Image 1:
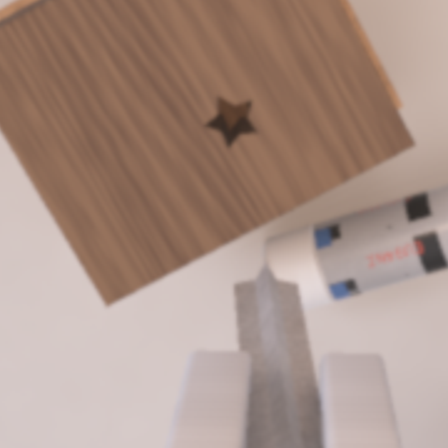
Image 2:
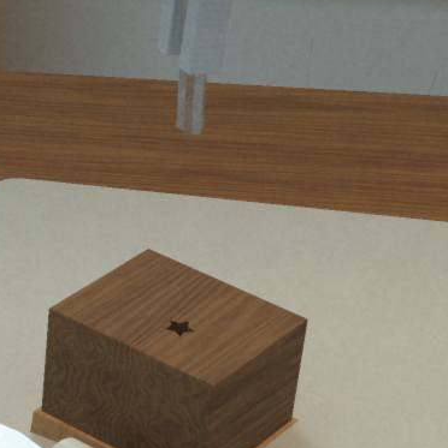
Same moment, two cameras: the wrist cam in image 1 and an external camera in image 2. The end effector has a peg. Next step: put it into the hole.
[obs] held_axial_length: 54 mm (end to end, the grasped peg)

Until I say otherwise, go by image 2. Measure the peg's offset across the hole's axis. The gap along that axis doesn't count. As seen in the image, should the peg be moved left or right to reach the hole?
Right
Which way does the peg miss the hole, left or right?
left
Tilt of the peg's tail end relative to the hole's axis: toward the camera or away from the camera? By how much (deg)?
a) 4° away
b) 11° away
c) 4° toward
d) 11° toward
c
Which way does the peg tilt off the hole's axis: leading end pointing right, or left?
Right
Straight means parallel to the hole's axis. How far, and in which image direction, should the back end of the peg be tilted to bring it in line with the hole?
3° to the right
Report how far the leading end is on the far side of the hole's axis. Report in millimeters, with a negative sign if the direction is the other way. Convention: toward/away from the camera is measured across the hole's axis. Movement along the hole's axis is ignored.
-8.5
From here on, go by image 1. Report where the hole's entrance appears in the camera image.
x=232, y=120
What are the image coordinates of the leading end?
x=265, y=293
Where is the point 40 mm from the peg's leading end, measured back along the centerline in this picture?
x=285, y=439
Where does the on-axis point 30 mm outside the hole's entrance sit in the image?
x=230, y=155
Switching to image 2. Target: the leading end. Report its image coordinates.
x=190, y=129
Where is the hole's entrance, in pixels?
x=179, y=327
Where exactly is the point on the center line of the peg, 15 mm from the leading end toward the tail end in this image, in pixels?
x=192, y=88
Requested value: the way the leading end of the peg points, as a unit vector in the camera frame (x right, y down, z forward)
[-0.03, 0.80, 0.60]
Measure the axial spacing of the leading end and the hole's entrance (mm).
81.7 mm
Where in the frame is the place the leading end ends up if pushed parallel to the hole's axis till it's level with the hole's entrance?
x=166, y=339
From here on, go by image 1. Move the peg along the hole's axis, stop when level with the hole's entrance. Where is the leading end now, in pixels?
x=259, y=158
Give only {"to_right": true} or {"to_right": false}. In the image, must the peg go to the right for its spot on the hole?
{"to_right": false}
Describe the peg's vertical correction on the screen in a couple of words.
Move it up
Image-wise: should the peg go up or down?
Up
